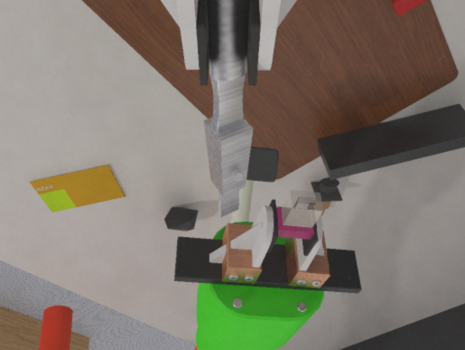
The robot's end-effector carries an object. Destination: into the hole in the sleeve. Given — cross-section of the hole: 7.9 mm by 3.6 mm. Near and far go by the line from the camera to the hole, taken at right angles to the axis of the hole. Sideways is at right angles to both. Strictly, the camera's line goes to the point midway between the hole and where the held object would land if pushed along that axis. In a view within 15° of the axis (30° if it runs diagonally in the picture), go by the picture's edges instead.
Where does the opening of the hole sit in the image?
(306, 200)

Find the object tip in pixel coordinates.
(227, 210)

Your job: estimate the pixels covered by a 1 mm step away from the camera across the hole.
1.9

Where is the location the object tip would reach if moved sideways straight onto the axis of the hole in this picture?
(328, 162)

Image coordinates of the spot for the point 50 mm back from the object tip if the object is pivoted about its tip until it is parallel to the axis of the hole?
(262, 104)

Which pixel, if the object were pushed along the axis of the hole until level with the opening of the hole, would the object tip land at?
(216, 246)

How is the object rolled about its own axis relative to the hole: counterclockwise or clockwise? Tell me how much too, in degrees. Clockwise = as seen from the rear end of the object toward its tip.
counterclockwise, 30 deg

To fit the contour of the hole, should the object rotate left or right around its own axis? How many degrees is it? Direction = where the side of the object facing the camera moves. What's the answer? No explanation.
left, 30 deg

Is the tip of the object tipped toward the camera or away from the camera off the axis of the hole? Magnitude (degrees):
toward, 3 deg

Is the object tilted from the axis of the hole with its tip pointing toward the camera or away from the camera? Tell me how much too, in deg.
toward, 3 deg

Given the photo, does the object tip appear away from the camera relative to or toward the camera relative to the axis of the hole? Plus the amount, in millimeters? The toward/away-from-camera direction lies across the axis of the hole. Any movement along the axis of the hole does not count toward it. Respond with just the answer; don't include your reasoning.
toward, 38 mm

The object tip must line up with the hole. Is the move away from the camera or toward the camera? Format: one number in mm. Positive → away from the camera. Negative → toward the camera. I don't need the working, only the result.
38

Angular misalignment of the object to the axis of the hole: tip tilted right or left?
right

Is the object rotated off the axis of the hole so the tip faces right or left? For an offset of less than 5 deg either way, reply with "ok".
right
